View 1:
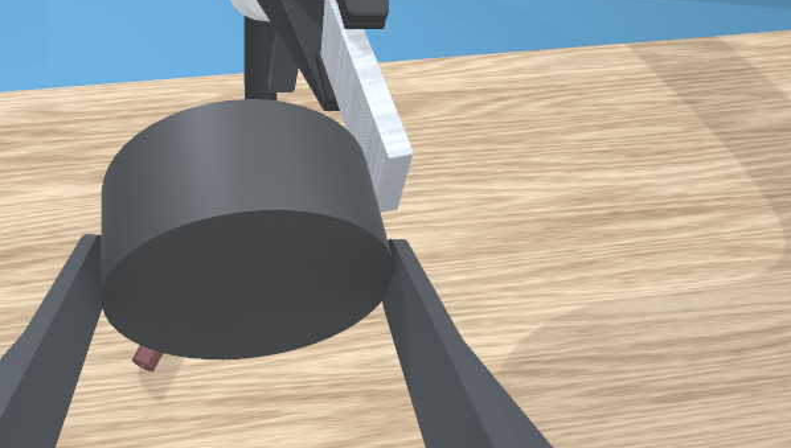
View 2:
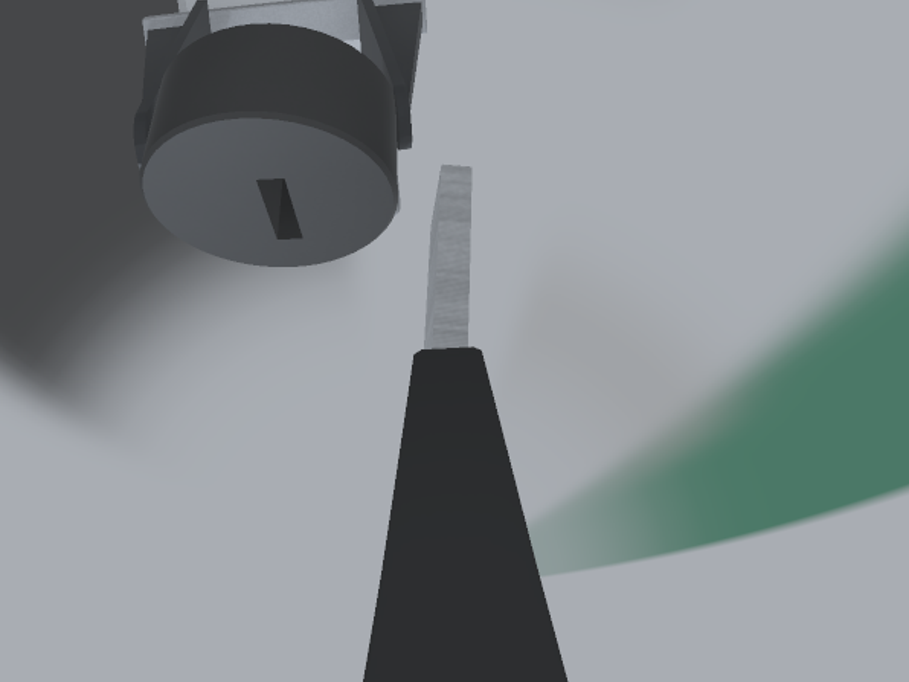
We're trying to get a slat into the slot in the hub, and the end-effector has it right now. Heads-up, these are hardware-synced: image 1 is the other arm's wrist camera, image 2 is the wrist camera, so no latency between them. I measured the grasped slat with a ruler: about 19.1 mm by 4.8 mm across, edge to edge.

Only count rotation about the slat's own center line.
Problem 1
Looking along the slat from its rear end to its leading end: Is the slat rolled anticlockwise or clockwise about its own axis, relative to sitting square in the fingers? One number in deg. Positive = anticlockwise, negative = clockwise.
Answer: -7.4
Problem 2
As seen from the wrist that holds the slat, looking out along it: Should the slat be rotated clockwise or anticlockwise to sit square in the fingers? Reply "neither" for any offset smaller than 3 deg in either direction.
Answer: anticlockwise
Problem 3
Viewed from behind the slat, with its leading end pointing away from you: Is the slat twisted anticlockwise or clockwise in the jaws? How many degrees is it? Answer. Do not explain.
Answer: clockwise, 7.4 deg
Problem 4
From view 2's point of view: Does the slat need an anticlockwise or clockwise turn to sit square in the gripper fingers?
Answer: anticlockwise
